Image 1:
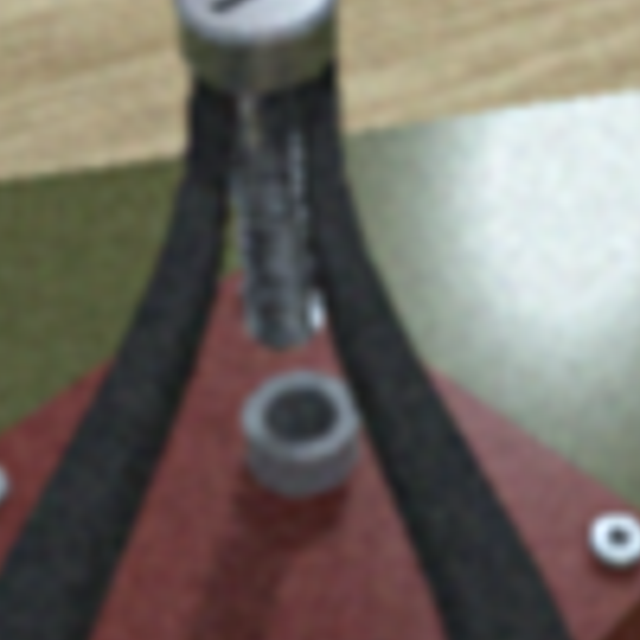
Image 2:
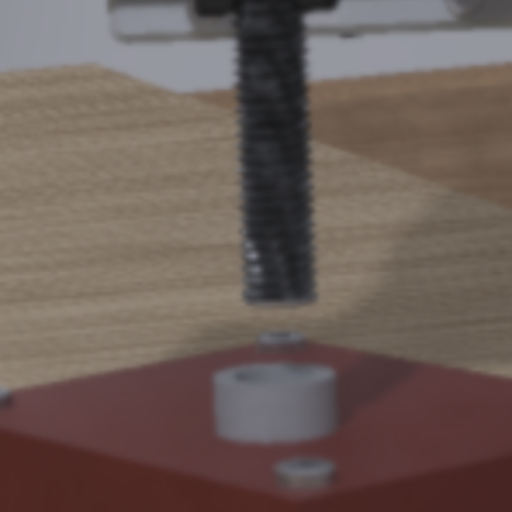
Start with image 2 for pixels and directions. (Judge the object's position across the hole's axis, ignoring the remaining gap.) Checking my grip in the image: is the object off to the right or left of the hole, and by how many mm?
Right, 1.0 mm
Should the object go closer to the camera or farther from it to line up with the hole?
Farther
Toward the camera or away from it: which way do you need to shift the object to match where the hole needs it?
Away
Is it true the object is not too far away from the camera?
Yes
